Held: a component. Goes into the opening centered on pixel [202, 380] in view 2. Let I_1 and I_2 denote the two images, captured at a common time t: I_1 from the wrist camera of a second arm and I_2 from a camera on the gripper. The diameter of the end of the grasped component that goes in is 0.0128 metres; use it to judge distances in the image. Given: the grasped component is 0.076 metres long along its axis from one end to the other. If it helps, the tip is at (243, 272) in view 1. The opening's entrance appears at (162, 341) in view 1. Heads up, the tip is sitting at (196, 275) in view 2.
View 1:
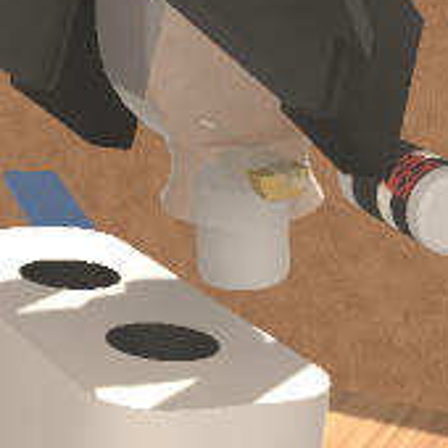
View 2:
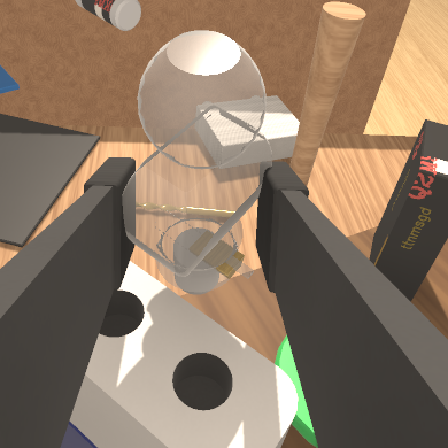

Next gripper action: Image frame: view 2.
Swing the component's upper end 2.5° to the right and 9.8° away from the viewer, pivoting on its tip. Shift the component 5.5 mm to the right and 29.7 mm toward the viewer. Then push it straight in.
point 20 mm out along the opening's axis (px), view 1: (176, 187)
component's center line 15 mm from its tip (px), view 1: (240, 172)
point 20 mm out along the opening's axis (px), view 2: (211, 333)
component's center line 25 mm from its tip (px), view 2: (198, 224)
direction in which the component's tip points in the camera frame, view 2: [-0.05, 0.65, 0.76]
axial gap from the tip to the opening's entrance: 1.6 mm
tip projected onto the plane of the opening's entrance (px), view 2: (196, 278)
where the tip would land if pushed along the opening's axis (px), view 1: (242, 283)
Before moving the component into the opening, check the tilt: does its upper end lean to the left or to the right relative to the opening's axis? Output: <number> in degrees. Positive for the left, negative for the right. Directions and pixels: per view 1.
7.0
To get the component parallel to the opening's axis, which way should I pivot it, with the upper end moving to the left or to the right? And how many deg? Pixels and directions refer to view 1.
7.0° right
